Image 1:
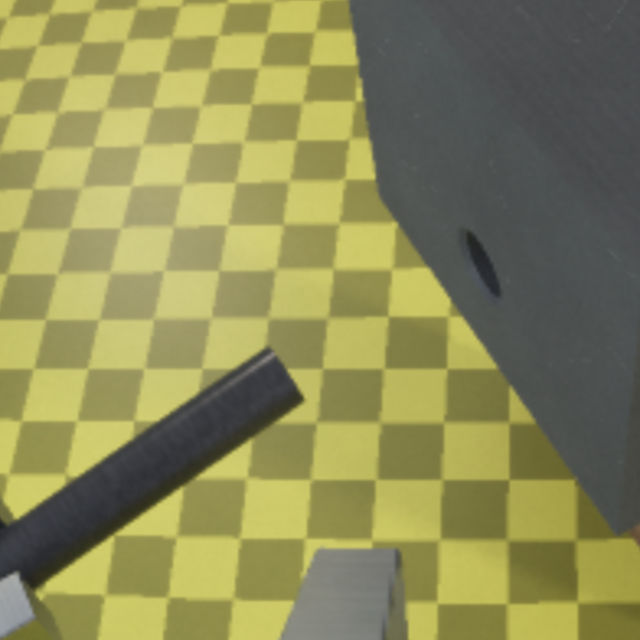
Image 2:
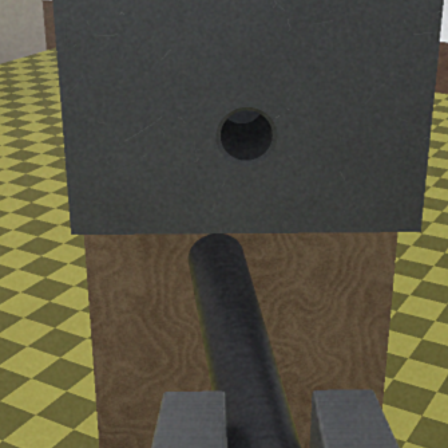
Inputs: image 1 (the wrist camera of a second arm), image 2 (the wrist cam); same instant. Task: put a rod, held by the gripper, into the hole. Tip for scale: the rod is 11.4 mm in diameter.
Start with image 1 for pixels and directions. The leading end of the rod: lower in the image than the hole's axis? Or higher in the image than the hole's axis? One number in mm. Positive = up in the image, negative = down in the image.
-2.0

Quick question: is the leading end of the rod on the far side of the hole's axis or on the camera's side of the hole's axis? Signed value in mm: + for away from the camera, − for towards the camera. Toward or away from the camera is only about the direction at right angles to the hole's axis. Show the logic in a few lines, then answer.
Image 1: tip at [286, 373], hole at [479, 266]
Image 2: tip at [216, 257], hole at [246, 137]
Let g be the gap along the axis, d the offset away from image 1's camera, and s the offset downward in image 1
s ≈ 2.0 mm
In image 1 it looks 36.8 mm out along the axis: 0.96 g + 0.27 d = 36.8
In image 2 it looks -9.3 mm across the axis (right is positive): -0.67 d + 0.74 s = -9.3
Solving: g = 33.8 mm, d = 16.1 mm
Answer: 16.1

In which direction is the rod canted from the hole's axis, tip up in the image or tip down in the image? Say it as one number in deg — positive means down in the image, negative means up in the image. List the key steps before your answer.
Tip at [286, 373]
50 mm back along its center line: [41, 544]
If it were straight, that would be at [18, 506]
The difference has a component of 43.3 px down in the image
At about 6.13 px/mm, that's 43.3 / 6.13 = 7.1 mm
Its tail end leans asin(7.1 / 50) = 8° that way, so its tip points up in the image
Answer: -8
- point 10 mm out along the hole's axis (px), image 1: [424, 293]
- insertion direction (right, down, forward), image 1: [0.85, -0.43, 0.30]
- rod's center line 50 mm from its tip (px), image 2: [256, 424]
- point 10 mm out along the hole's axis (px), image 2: [248, 151]
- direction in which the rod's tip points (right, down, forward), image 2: [-0.13, -0.49, 0.86]
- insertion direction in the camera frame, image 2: [-0.02, -0.41, 0.91]
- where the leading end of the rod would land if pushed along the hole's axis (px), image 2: [214, 195]
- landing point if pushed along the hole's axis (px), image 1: [461, 288]
